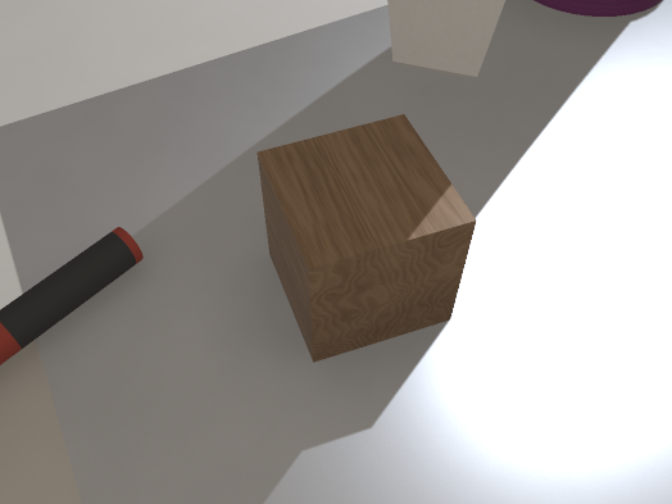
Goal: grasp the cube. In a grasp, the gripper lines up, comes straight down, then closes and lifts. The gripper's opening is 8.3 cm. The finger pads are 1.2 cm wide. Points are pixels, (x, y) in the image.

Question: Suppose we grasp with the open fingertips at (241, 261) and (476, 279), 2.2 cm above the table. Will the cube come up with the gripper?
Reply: Yes
